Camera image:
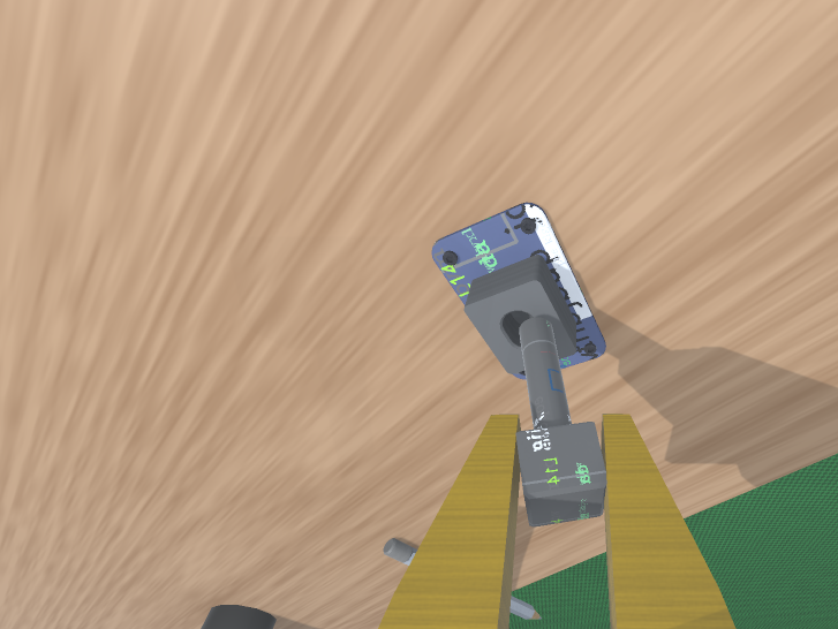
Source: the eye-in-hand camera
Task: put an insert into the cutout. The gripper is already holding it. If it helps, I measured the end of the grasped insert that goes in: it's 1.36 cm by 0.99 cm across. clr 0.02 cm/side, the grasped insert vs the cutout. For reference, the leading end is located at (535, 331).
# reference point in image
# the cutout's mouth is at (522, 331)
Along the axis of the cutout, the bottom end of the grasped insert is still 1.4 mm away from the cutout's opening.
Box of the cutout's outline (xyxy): [502, 312, 541, 349]
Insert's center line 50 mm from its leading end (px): (562, 480)
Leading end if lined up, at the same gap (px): (521, 334)
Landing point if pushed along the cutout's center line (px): (536, 328)
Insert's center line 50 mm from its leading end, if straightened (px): (521, 464)
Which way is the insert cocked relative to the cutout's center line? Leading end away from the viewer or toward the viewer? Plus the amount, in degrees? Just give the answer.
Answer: Toward, 8°
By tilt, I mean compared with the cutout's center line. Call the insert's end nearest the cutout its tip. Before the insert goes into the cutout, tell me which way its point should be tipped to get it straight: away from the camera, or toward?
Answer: Away
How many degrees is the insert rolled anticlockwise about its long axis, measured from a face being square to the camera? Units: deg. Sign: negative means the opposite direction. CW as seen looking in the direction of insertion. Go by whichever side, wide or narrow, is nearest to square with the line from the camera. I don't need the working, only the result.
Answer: -4
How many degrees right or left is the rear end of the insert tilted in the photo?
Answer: 12° right.
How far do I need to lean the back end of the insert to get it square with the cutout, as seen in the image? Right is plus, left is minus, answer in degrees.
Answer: -12°
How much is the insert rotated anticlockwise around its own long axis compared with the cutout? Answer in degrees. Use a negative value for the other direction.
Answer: -23
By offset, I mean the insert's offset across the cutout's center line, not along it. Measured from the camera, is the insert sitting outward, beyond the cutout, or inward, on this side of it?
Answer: Inward
